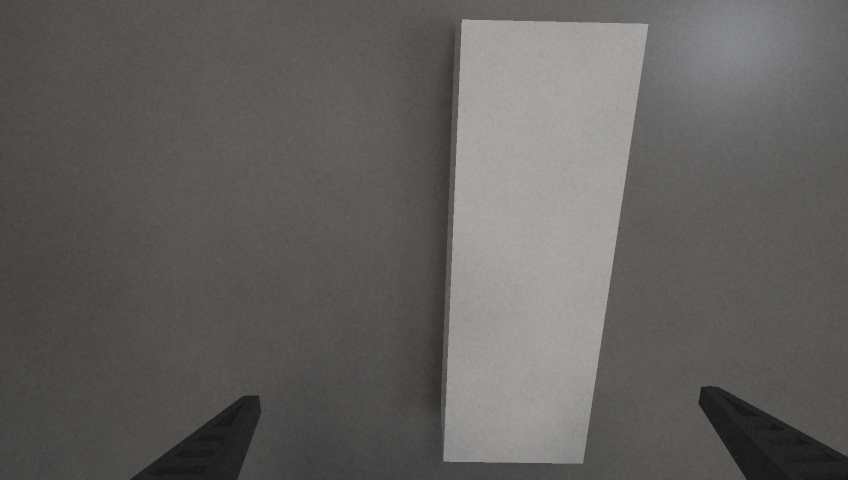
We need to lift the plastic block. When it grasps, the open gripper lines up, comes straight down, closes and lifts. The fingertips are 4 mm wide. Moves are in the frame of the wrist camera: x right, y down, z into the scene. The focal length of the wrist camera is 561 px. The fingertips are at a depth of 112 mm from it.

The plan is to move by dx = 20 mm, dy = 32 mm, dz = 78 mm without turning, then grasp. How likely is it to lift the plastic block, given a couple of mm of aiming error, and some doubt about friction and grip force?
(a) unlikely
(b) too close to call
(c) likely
c
